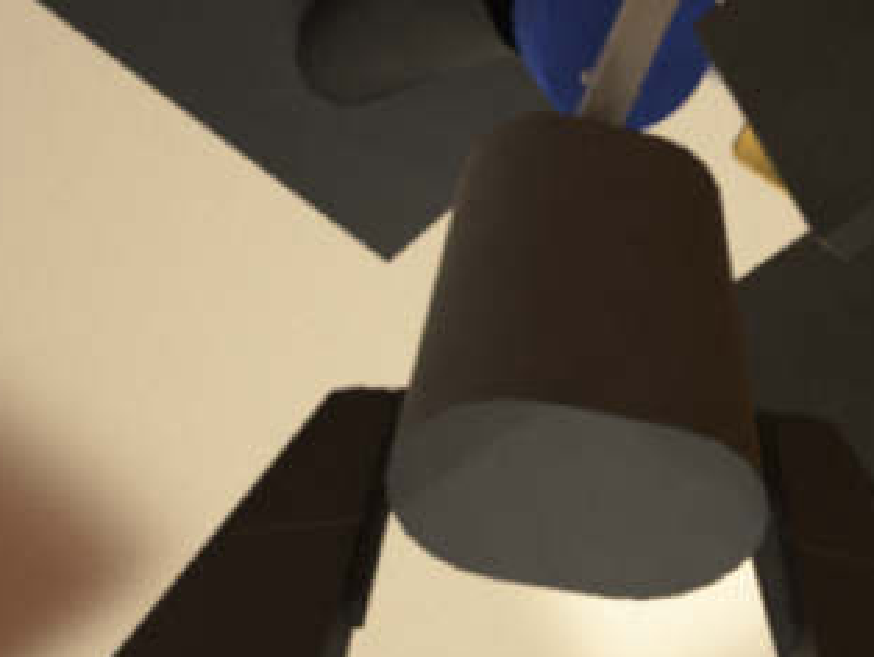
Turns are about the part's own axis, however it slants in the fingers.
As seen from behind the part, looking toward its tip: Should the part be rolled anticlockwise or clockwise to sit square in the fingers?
Anticlockwise
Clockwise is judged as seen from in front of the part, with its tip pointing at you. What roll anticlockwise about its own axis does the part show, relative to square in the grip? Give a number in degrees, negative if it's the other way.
10
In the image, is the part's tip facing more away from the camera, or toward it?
Away
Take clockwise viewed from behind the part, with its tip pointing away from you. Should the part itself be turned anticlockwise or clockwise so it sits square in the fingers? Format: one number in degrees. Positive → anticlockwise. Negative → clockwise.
10
